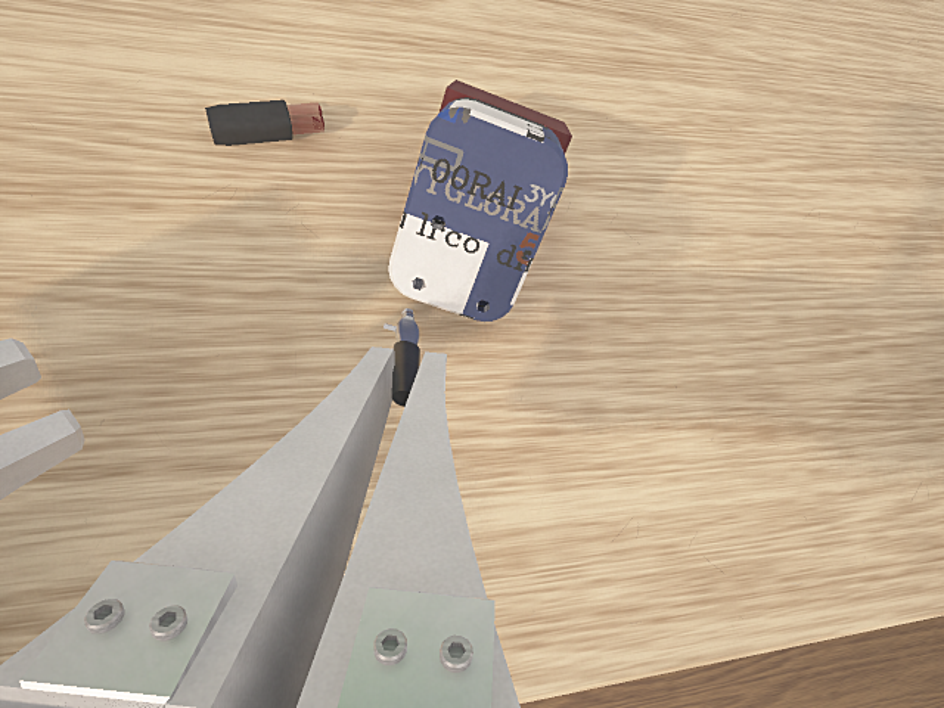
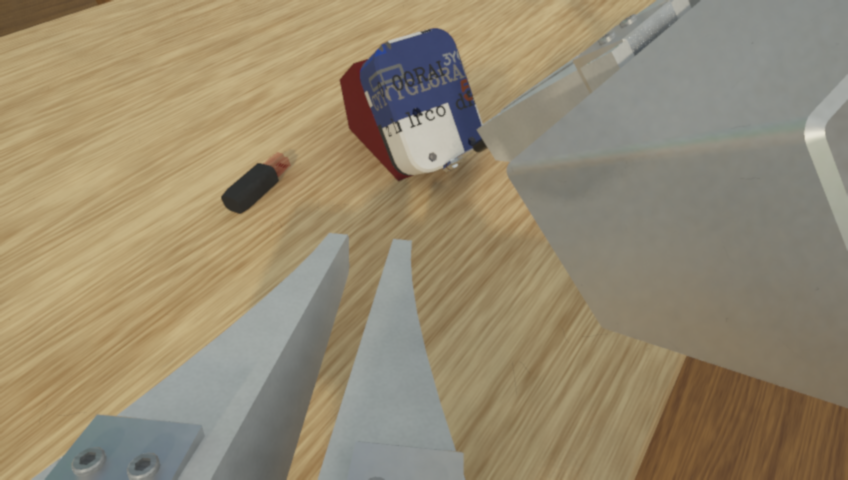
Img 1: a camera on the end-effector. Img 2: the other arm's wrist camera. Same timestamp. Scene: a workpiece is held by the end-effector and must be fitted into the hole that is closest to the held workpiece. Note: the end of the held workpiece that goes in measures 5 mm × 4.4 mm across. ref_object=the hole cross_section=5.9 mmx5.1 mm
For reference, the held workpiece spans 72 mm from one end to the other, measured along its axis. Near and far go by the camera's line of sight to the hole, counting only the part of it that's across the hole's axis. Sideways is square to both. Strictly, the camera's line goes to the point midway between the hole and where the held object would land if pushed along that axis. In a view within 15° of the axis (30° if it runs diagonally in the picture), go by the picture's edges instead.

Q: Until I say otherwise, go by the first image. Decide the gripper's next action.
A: Swing the workpiece's tail end 6° to the left and 11° further from the camera, pivoting on its leading end. Shift the workpiece 0.0077 m nearer to the camera. Then push it straight in.
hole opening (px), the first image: [418, 284]
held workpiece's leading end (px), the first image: [408, 313]
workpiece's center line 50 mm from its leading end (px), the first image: [406, 365]
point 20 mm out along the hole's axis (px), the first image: [410, 305]
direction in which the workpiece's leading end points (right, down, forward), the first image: [-0.10, -0.38, 0.92]
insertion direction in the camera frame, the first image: [0.07, -0.51, 0.86]
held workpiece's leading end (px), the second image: [446, 168]
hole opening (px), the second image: [432, 157]
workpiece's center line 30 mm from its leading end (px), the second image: [473, 150]
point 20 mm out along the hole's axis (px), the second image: [447, 153]
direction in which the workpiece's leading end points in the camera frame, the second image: [-0.40, 0.15, 0.90]
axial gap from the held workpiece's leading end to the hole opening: 0.0122 m
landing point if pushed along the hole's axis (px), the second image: [437, 169]
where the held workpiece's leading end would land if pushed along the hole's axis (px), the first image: [413, 300]

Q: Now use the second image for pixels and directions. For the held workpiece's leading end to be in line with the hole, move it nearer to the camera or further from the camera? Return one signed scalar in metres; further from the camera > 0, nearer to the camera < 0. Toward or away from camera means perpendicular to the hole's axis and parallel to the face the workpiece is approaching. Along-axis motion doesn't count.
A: -0.0011

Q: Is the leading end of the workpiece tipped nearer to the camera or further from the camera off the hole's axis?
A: nearer
